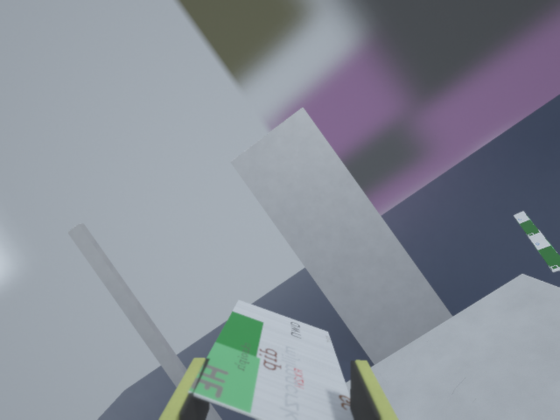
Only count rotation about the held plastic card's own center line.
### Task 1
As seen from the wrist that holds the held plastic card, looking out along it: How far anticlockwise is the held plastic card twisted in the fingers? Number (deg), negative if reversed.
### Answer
-19
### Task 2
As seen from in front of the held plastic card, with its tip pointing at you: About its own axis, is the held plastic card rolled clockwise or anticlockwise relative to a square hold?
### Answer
Anticlockwise
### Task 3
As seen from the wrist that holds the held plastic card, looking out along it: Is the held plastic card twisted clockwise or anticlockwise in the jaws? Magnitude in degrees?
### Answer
Clockwise, 19°
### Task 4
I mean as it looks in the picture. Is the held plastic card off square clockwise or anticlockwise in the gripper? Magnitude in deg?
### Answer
Clockwise, 19°
